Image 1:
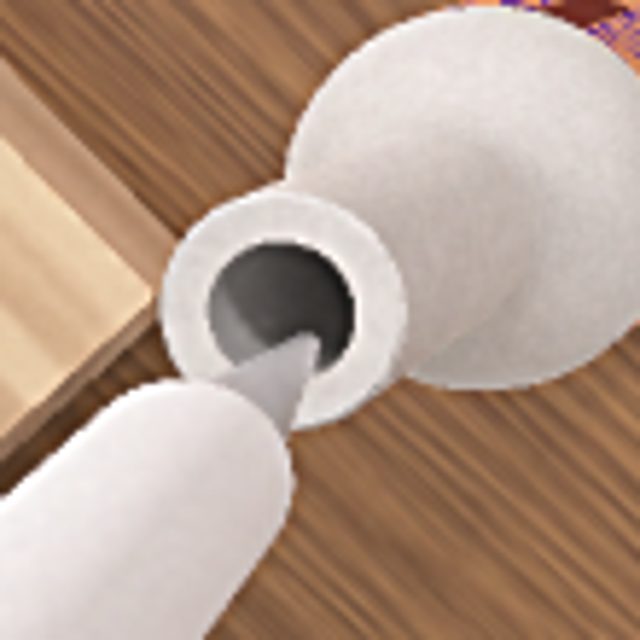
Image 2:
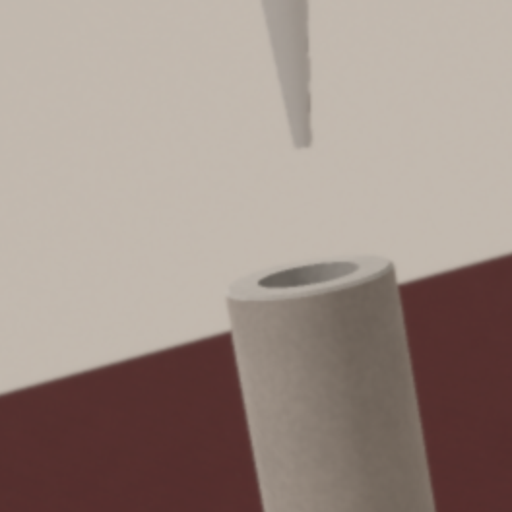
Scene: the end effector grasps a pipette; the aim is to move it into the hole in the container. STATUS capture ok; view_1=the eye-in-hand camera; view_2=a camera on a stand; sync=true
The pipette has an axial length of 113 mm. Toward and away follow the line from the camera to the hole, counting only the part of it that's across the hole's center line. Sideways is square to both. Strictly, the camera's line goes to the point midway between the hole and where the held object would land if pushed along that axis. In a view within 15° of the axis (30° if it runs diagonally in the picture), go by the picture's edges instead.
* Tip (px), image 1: (306, 346)
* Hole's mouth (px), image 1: (281, 313)
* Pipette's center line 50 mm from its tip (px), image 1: (109, 564)
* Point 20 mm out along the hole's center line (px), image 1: (171, 374)
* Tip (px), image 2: (302, 147)
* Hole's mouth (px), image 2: (308, 274)
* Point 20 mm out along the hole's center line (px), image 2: (273, 71)
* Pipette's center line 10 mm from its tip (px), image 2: (289, 44)
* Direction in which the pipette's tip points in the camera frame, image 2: [0.12, 0.98, 0.16]
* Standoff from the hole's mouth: 0.0116 m
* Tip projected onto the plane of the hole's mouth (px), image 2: (322, 262)
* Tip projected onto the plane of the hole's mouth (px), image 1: (361, 312)

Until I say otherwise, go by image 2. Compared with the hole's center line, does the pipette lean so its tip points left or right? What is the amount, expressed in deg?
Left, 3°

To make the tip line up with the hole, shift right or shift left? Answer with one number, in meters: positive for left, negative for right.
0.0016

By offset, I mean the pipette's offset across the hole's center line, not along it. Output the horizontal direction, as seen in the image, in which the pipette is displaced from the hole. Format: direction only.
right

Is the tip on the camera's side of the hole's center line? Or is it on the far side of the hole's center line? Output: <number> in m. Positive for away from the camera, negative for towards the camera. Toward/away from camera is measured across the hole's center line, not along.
0.0052

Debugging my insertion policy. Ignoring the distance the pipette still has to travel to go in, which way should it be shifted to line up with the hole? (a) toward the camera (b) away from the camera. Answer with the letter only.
a

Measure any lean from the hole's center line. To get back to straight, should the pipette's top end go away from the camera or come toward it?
Toward

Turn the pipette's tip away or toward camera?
away
